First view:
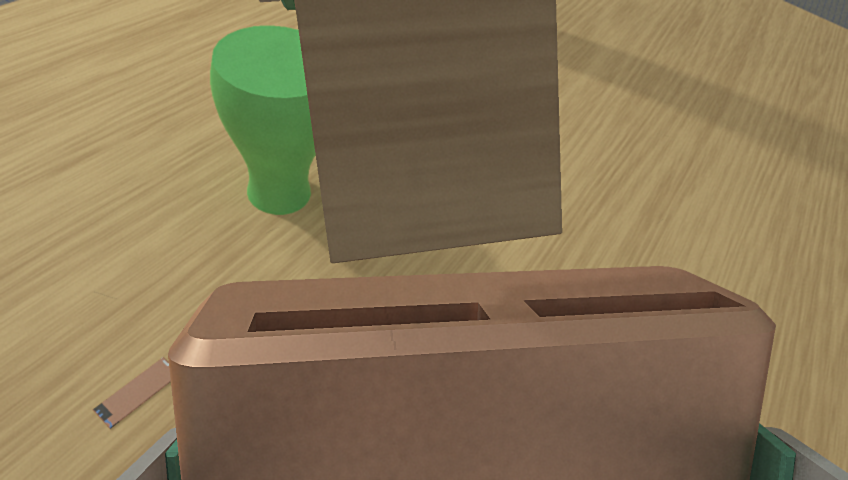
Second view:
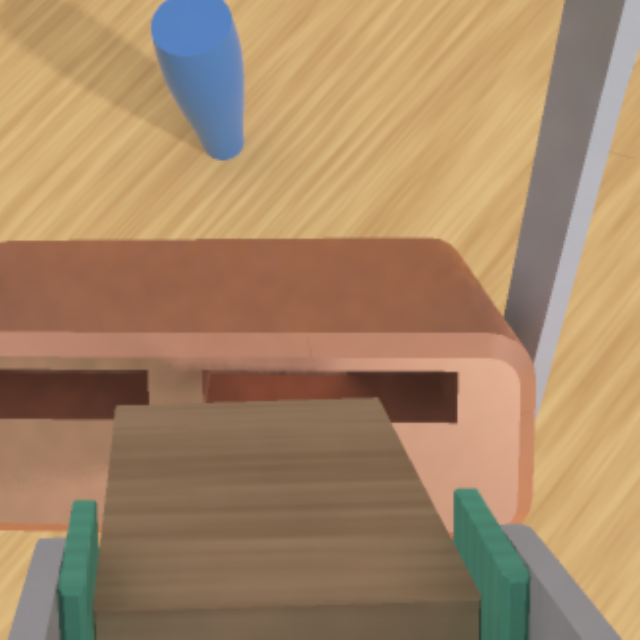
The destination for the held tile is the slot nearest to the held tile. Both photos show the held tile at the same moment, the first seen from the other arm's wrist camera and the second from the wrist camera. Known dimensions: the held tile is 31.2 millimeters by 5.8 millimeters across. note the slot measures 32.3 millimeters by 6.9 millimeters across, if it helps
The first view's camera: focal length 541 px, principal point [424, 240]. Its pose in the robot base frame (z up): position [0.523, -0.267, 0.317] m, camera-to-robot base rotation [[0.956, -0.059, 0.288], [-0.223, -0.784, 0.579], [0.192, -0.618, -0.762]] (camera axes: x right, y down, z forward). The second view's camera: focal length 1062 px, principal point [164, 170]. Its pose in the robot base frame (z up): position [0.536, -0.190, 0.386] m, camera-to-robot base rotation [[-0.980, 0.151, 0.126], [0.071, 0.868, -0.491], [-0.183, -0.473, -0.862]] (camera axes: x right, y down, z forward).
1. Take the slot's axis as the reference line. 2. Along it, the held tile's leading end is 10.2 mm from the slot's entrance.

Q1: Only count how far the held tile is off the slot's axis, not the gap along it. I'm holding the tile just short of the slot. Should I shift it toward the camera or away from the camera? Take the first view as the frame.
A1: I should shift it toward the camera.
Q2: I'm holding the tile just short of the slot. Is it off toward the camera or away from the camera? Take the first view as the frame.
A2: It's off away from the camera.
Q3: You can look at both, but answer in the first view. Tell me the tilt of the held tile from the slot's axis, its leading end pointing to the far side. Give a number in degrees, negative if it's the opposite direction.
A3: 1
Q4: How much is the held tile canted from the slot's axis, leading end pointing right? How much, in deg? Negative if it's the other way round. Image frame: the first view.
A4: 6
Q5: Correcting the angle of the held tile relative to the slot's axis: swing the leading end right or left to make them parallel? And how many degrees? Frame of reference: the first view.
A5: 6° left
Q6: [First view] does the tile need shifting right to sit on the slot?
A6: no
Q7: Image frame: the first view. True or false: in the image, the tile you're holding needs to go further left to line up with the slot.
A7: True
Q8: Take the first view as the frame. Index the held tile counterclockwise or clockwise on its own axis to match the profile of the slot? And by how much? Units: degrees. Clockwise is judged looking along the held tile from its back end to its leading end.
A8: 0°
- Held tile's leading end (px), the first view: [445, 243]
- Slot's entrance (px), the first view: [371, 316]
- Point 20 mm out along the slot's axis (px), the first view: [369, 172]
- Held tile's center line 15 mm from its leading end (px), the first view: [436, 132]
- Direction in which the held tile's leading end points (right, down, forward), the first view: [0.09, 0.97, 0.25]
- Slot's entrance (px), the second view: [328, 396]
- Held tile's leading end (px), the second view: [247, 424]
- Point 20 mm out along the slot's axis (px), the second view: [338, 466]
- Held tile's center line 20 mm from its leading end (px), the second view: [262, 504]
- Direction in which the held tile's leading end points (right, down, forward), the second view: [0.00, -0.17, 0.98]
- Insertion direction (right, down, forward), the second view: [0.10, -0.18, 0.98]
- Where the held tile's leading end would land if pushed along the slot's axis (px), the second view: [249, 391]
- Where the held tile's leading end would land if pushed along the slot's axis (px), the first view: [444, 314]
